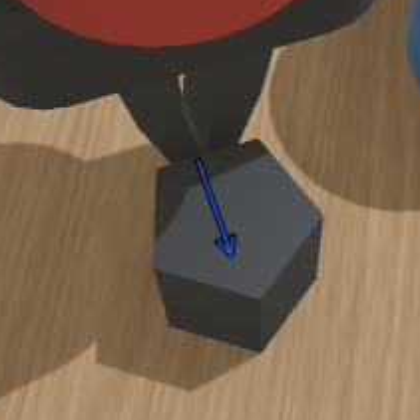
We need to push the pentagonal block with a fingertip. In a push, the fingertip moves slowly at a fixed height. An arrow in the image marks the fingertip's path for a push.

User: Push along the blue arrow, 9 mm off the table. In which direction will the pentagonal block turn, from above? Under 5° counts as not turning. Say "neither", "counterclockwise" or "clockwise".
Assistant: neither
